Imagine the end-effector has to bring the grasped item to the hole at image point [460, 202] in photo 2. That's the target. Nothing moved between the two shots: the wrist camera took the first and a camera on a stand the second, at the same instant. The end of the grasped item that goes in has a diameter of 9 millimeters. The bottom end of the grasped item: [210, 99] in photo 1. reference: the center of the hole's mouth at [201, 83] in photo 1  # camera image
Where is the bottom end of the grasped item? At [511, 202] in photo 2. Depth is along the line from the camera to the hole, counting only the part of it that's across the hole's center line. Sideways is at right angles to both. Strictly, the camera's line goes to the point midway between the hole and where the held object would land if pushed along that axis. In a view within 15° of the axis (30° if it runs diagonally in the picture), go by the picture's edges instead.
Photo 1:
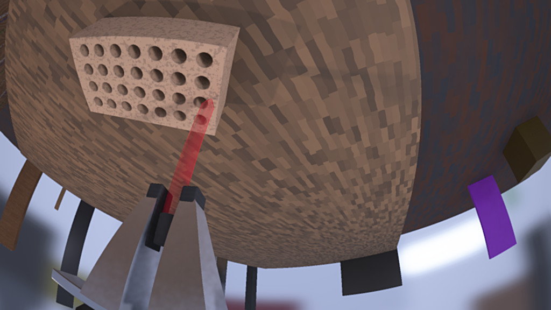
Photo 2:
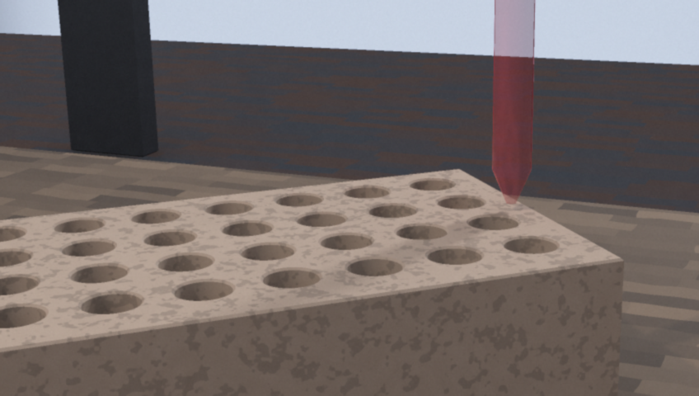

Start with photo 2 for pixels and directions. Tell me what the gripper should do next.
Shift the grasped item 11.8 mm left and 6.4 mm away from the camera. Then guide it straight in.
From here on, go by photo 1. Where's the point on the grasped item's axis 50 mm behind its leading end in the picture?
[189, 155]
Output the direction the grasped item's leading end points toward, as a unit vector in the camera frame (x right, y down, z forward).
[0.02, -0.79, 0.62]
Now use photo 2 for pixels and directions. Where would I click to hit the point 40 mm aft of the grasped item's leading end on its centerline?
[514, 30]
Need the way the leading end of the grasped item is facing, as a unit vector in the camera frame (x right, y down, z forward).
[0.02, 0.96, 0.27]
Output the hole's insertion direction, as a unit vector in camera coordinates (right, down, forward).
[0.02, 0.96, 0.27]
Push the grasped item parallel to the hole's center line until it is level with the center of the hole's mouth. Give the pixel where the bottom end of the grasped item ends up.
[511, 210]
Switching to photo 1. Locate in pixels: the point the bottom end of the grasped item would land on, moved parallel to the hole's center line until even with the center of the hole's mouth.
[211, 98]
